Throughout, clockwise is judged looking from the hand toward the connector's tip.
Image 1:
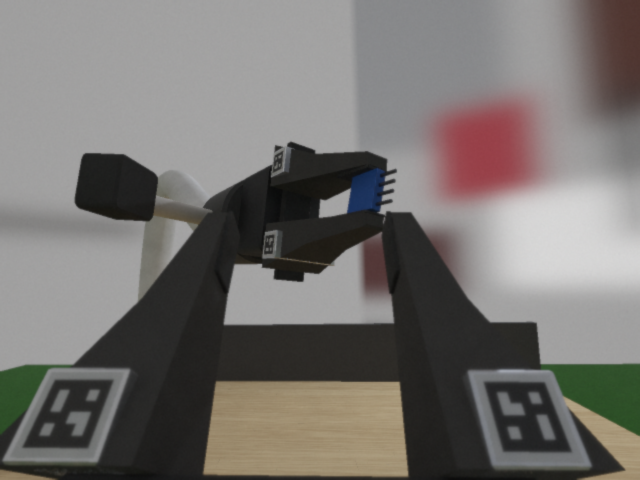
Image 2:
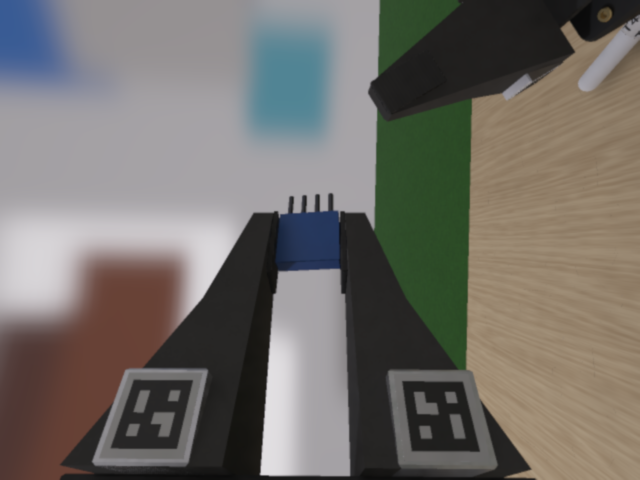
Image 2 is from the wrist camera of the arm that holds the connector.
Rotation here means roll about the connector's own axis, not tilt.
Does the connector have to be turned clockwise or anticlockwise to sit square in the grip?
Clockwise
